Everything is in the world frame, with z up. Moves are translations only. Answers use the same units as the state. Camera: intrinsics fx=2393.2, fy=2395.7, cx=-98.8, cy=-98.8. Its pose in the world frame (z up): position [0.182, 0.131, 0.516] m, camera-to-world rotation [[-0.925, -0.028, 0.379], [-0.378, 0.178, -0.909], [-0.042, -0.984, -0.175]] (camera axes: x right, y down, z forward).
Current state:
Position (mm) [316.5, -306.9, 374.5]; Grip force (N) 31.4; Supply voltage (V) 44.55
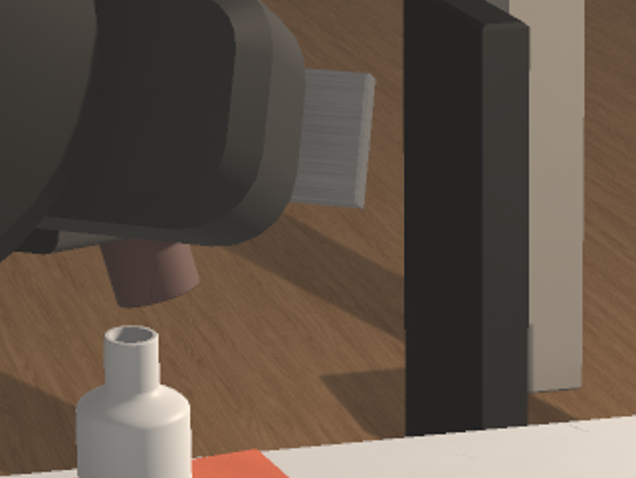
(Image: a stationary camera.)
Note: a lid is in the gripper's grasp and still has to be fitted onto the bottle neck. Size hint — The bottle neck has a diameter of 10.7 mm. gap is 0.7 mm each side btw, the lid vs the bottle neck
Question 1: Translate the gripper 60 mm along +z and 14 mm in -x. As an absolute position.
[302.5, -306.9, 434.5]
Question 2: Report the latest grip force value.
31.4 N
